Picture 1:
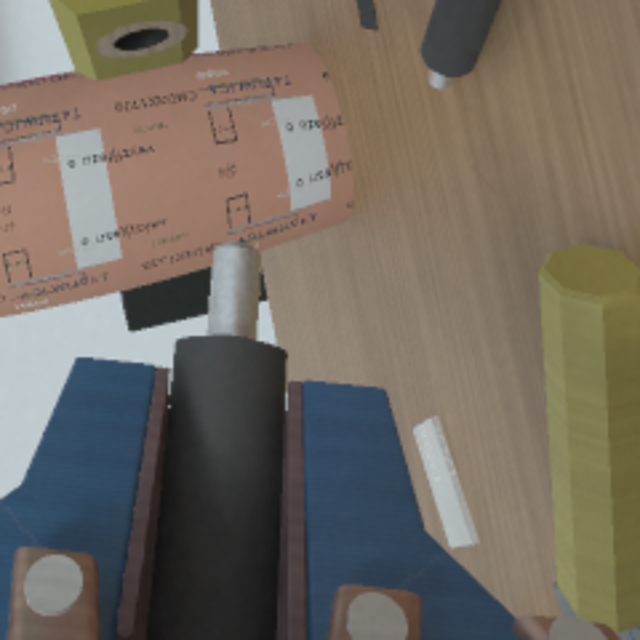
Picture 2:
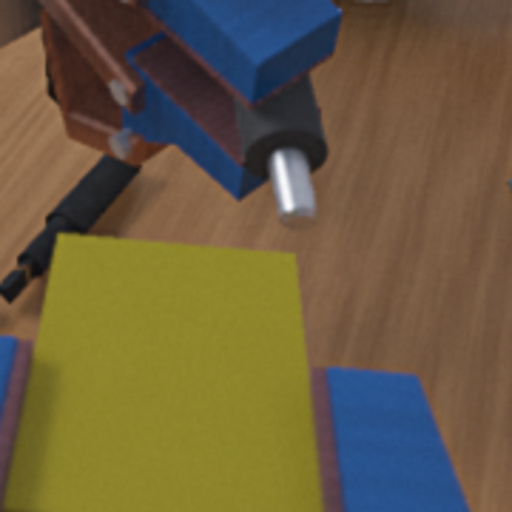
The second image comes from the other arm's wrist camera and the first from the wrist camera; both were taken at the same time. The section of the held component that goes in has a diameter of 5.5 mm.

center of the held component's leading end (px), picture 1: [238, 246]
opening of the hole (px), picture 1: [141, 39]
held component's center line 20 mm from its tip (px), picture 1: [224, 441]
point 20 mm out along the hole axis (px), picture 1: [179, 225]
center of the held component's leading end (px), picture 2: [300, 223]
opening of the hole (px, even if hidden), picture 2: [171, 287]
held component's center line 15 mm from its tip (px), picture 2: [281, 133]
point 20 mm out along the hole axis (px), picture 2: [177, 179]
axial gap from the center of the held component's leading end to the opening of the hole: 21.0 mm
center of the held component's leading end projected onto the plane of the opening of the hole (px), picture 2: [314, 342]
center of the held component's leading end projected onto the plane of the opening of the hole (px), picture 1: [199, 75]
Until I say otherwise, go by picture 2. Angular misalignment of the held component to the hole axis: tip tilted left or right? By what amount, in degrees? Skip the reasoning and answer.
right, 6.0°
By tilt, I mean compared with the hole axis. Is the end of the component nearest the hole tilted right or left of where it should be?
right
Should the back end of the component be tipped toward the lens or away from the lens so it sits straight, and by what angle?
Away from the lens, 18.1°
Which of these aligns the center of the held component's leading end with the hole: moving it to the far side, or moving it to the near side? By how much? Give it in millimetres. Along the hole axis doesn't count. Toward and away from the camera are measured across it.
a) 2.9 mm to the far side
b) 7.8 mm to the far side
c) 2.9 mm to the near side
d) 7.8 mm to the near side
d
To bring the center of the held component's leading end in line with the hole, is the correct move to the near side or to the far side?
near side
